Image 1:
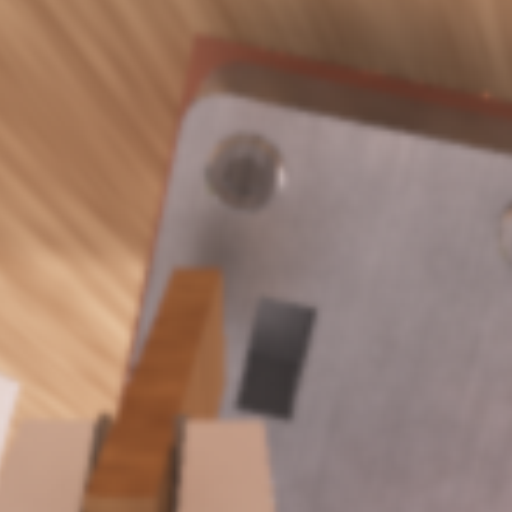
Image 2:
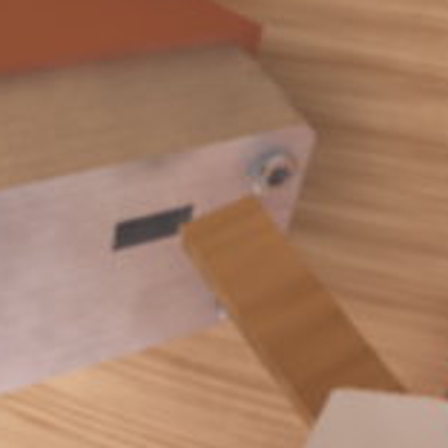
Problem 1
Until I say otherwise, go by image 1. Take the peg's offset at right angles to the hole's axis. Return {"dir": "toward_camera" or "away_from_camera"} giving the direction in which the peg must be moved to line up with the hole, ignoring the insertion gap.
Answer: {"dir": "away_from_camera"}
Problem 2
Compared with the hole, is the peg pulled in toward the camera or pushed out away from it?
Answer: Pulled in
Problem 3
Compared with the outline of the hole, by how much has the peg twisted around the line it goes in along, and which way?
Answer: Anticlockwise, 14°.
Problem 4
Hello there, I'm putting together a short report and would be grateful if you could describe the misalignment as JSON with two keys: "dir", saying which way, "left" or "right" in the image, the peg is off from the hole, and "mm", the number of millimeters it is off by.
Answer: {"dir": "left", "mm": 6.1}
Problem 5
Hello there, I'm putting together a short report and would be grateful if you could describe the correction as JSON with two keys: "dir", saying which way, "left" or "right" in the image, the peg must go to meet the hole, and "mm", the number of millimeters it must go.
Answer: {"dir": "right", "mm": 6.1}
